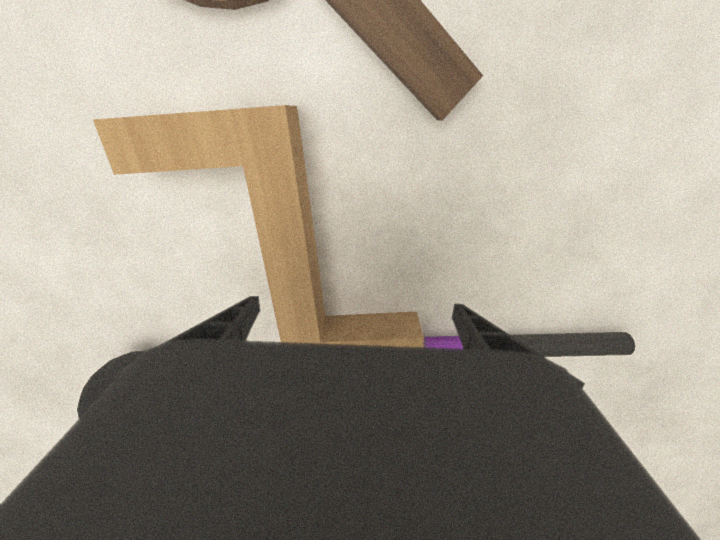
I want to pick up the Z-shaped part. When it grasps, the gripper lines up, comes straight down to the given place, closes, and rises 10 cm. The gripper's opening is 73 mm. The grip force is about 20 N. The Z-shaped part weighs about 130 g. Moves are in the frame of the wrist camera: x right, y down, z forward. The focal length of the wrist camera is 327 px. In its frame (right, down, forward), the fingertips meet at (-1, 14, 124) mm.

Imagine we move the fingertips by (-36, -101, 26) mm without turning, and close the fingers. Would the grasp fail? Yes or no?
Yes

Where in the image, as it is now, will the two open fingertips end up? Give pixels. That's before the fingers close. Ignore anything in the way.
(197, 75) and (357, 82)

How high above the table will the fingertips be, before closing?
21 mm
